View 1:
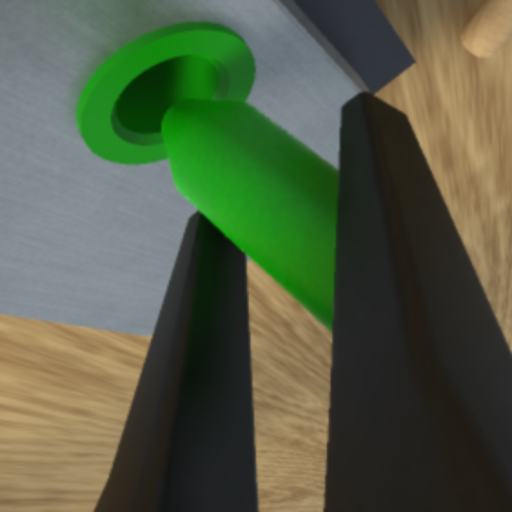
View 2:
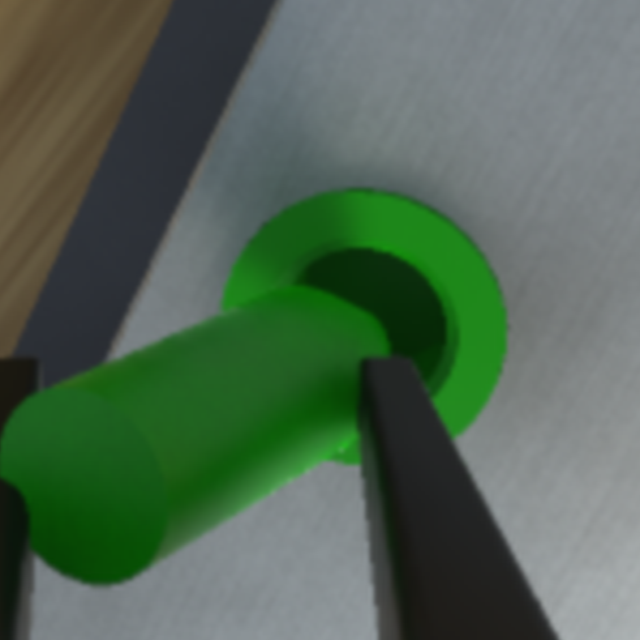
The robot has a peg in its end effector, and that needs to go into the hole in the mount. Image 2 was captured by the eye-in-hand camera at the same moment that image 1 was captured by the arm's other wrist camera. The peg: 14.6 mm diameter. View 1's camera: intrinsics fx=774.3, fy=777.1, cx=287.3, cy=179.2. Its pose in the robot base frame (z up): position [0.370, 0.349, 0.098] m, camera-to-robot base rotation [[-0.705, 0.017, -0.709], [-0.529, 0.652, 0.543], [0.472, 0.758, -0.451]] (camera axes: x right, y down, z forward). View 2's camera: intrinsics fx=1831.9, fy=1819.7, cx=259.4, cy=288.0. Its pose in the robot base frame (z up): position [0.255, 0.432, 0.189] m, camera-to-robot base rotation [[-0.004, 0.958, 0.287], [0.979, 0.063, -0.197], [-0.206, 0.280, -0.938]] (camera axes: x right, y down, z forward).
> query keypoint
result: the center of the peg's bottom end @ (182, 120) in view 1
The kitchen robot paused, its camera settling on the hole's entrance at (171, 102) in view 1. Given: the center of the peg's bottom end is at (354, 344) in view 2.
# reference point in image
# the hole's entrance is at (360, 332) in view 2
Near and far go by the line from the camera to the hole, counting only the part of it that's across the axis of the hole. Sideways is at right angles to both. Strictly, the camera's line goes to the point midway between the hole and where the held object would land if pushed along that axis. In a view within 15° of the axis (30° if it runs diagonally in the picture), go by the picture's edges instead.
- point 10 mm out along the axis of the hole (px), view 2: (342, 367)
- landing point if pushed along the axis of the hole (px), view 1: (171, 102)
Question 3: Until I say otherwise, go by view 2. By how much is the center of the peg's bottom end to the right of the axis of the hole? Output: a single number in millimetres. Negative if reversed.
0
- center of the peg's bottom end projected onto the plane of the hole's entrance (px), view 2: (360, 332)
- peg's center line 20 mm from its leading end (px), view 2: (235, 406)
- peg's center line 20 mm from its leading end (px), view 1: (273, 196)
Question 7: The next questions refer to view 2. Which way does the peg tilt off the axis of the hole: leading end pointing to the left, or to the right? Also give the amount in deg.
18° right
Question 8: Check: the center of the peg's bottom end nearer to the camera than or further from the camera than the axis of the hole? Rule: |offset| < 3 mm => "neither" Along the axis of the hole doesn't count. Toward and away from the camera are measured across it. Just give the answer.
neither
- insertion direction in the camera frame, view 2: [0.21, -0.28, 0.94]
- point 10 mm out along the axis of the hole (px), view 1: (202, 156)
